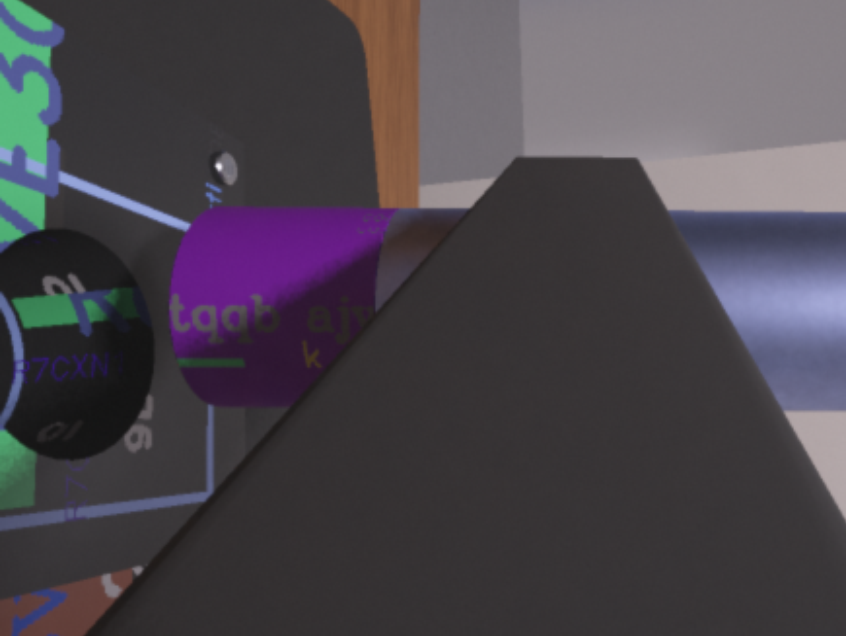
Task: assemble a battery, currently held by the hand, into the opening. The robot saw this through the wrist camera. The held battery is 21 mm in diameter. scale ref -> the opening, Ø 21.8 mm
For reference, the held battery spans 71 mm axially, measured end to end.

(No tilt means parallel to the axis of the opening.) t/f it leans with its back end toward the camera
false
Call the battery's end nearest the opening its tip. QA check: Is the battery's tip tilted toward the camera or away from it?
The tip is tilted 5° toward the camera.
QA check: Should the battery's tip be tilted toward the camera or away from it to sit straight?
The tip should be tilted 5° away from the camera.
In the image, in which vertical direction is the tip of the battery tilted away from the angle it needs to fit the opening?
Up
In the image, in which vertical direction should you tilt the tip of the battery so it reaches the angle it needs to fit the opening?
Down
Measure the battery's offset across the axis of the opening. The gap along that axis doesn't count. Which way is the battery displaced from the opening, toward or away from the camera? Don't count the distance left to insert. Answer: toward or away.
away
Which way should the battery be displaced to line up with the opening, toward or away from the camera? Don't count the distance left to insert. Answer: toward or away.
toward
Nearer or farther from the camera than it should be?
farther
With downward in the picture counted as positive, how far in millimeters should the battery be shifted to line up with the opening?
+2.3 mm
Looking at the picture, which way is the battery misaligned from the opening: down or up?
Up
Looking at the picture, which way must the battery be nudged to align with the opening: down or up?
Down
